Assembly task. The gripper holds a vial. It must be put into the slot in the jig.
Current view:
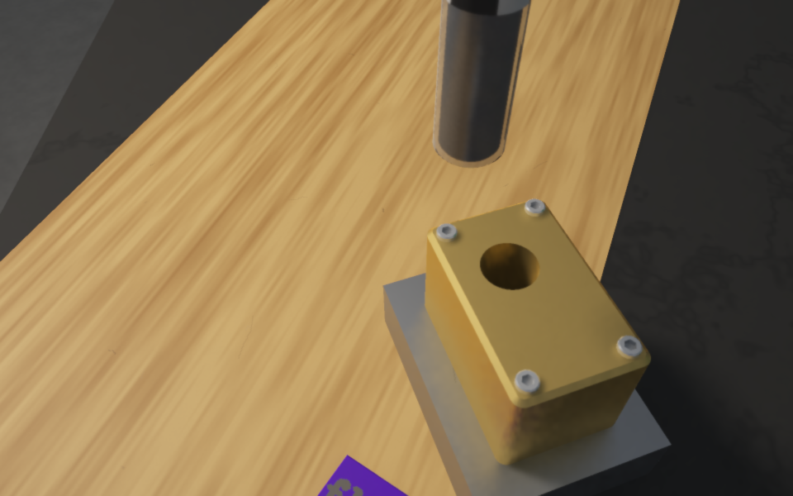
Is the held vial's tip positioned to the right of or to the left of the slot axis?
Left

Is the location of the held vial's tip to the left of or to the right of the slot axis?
Left

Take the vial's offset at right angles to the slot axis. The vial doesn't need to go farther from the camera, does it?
Yes, it does.

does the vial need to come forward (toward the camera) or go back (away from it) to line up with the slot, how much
back, 8.1 mm
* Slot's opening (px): [509, 265]
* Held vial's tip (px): [468, 145]
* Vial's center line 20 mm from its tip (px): [477, 73]
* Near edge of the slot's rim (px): [507, 289]
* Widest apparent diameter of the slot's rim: 60 px
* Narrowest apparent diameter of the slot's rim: 46 px
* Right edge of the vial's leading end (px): [501, 150]
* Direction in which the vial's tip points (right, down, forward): [0.00, 0.64, 0.77]
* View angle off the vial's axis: 48.8 deg
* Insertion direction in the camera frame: [0.02, 0.64, 0.77]
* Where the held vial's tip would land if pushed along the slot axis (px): [455, 279]
